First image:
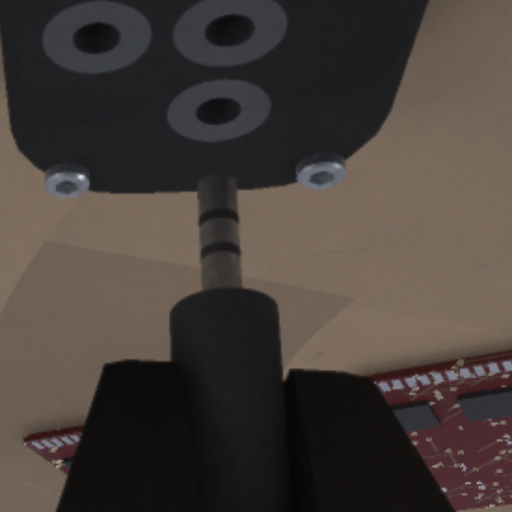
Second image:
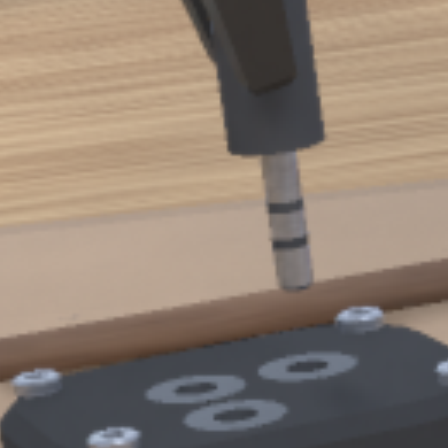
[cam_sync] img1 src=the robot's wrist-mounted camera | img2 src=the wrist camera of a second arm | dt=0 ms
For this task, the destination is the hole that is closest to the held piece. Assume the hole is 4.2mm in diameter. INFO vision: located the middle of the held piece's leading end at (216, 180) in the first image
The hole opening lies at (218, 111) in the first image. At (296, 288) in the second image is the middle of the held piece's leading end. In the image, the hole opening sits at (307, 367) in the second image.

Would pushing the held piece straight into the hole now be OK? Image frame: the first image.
Yes. It's lined up and straight, so slide it straight in.
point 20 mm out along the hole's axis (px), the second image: (283, 162)
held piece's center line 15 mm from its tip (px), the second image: (275, 134)
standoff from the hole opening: 0.8 cm
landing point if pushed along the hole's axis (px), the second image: (306, 368)
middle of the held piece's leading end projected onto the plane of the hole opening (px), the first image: (213, 109)
